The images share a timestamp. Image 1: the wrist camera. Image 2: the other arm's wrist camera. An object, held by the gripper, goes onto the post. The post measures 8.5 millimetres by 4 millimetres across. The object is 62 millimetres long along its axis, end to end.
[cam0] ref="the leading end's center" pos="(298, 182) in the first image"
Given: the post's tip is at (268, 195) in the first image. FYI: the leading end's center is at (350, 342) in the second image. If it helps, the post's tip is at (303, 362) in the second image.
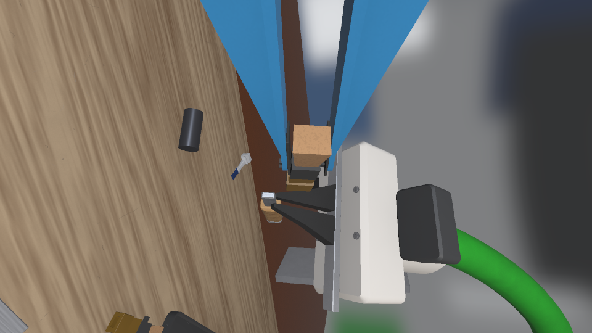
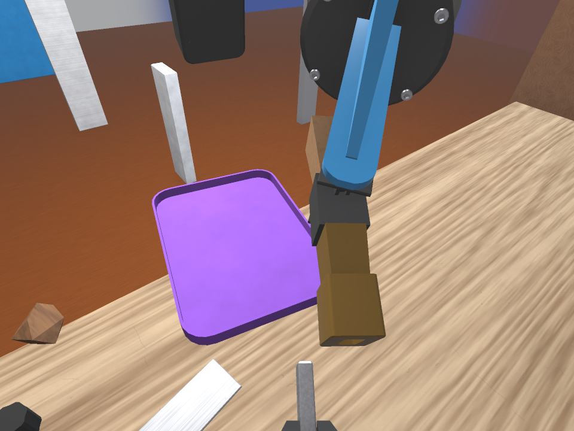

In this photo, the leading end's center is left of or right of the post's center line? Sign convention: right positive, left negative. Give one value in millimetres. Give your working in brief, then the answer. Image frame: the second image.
Leading end at (350, 342), post at (303, 362)
Gap along the axis ≈ 2.0 mm
Pushed straight on, it lands at (351, 351)
Its miss has a component of 47.8 px right
Scale that way ≈ 4.02 px/mm
Offset = 47.8 / 4.02 = 11.9 mm
=> 11.9

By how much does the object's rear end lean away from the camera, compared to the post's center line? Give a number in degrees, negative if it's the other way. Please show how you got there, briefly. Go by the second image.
Leading end at (350, 342)
50 mm back along its center line: (331, 165)
If it were straight, that would be at (330, 169)
The difference has a component of 4.9 px toward the camera
At about 2.08 px/mm, that's 4.9 / 2.08 = 2.4 mm
Its rear end leans asin(2.4 / 50) = 3° that way, so its leading end points away from the camera
=> -3

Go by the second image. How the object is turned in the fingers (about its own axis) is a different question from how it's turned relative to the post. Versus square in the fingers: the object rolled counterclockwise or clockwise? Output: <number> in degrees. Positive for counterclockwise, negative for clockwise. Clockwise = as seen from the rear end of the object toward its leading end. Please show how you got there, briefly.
Across its leading end, its midline runs from (324, 342) to (375, 341)
Square in the fingers, that would run from (324, 342) to (375, 341)
So it's rolled about 0°
=> 0

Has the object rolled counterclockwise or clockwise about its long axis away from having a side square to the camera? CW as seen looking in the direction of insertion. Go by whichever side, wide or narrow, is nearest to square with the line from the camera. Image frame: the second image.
Counterclockwise

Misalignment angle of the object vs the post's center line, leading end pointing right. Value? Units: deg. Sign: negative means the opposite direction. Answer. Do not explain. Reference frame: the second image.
0

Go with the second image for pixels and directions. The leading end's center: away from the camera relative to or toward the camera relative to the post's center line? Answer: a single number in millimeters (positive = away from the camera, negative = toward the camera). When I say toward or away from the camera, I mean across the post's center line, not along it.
-17.2

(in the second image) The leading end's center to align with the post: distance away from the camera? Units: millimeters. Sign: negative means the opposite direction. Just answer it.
17.2
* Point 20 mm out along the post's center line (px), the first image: (265, 186)
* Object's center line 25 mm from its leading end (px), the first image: (302, 169)
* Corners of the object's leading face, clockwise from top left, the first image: (286, 172), (310, 174), (310, 191), (285, 190)
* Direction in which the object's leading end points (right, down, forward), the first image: [-0.08, 0.36, 0.93]
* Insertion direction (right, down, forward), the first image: [-0.03, 0.36, 0.93]
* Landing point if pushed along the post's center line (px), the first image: (298, 183)
